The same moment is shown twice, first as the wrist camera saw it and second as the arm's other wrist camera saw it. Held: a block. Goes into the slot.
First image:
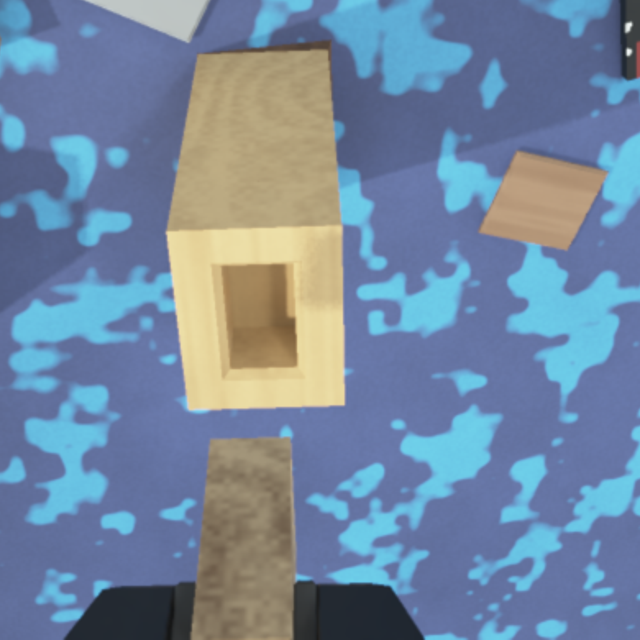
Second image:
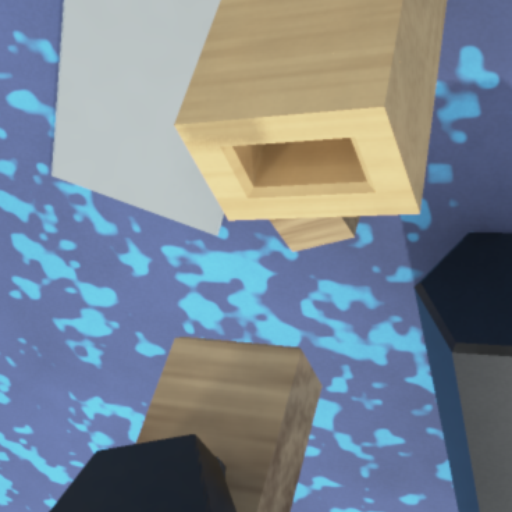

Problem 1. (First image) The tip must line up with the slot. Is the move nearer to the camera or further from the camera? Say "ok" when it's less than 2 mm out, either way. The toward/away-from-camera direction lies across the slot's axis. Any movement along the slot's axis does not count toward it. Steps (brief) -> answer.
The first image: tip at (254, 492), slot at (260, 323)
The second image: tip at (249, 356), slot at (297, 169)
Let g be the gap along the axis, d the offset away from the first image's camera, and s the offset to the right in the first image
s ≈ 0.0 mm
In the first image it looks 15.7 mm out along the axis: 0.62 g + 0.78 d = 15.7
In the second image it looks 20.0 mm out along the axis: 0.78 g - 0.23 d - 0.58 s = 20.0
Solving: g = 25.6 mm, d = -0.2 mm
Answer: ok

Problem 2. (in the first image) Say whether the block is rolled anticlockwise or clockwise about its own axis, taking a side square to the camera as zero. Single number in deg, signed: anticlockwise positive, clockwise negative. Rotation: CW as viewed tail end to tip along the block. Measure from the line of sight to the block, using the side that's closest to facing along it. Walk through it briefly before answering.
Across its tip, its midline runs from (222, 493) to (287, 491)
Square to the camera, that would run from (222, 491) to (287, 493)
So it's rolled about 5° anticlockwise
Answer: 5

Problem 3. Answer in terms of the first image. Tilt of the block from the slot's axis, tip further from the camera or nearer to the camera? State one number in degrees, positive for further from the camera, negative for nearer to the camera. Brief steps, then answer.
Tip at (254, 492)
10 mm back along its center line: (251, 577)
If it were straight, that would be at (251, 582)
The difference has a component of 4.8 px nearer to the camera
At about 7.73 px/mm, that's 4.8 / 7.73 = 0.6 mm
Its tail end leans asin(0.6 / 10) = 3° that way, so its tip points further from the camera
Answer: 3
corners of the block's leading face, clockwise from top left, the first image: (217, 439), (284, 437), (290, 542), (227, 544)
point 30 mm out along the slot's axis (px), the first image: (253, 533)
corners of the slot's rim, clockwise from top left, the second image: (230, 151), (349, 143), (366, 187), (252, 193)
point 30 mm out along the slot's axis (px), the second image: (242, 396)
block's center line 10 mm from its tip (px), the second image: (220, 448)
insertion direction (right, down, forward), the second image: [0.23, -0.75, 0.62]
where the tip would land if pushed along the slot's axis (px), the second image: (295, 169)
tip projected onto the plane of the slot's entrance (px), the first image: (260, 321)

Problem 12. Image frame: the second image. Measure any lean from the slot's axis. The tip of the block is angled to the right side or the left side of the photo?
It is angled to the right side.

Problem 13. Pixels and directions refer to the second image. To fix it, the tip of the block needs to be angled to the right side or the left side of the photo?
It needs to be angled to the left side.
